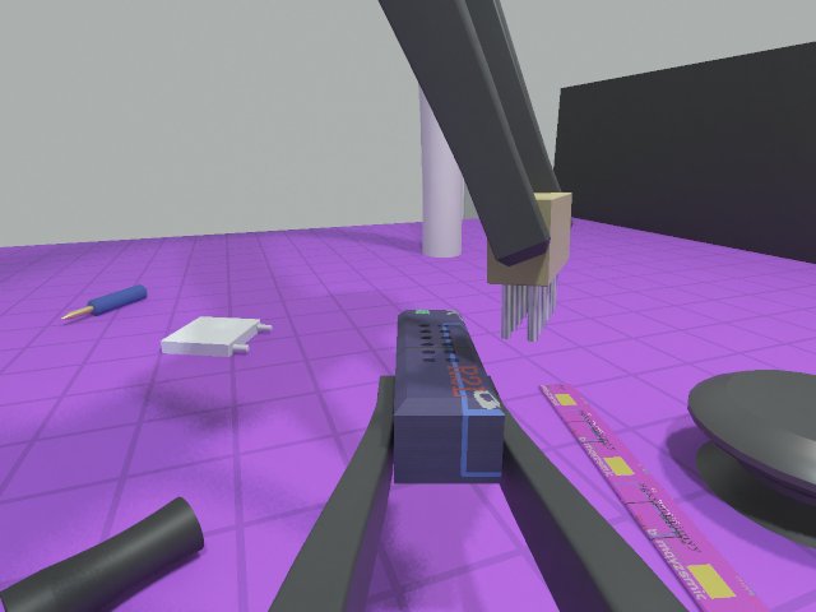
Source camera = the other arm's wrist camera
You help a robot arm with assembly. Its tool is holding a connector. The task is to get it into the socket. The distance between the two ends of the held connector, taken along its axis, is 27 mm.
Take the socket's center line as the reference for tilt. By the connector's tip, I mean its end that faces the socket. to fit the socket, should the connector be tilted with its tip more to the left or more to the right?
left

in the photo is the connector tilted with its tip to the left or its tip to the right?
right

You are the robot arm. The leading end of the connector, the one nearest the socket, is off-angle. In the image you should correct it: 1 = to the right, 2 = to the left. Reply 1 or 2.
2

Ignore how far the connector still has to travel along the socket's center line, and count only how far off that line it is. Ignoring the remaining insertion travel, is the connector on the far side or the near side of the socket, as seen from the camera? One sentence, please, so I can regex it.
It is on the near side.

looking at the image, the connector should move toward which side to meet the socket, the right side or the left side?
the left side

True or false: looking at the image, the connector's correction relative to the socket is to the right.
False

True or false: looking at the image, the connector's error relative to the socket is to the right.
True
